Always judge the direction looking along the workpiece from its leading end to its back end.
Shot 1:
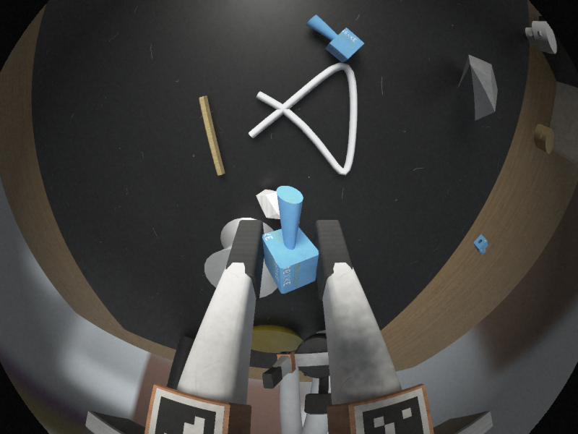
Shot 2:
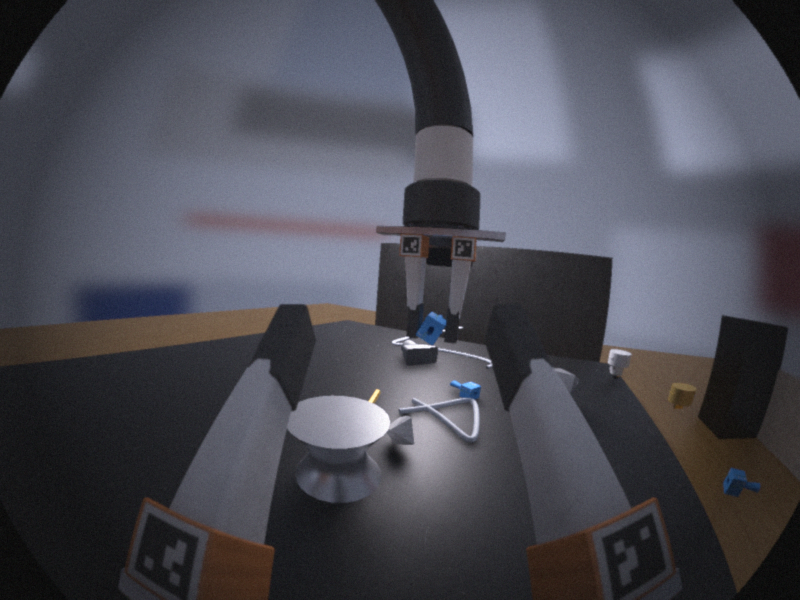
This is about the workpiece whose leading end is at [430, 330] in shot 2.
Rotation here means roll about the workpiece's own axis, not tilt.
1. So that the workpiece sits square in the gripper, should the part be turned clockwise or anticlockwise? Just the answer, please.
Anticlockwise
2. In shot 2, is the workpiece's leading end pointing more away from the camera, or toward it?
Toward
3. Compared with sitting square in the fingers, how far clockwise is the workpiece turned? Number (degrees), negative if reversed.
+26.2
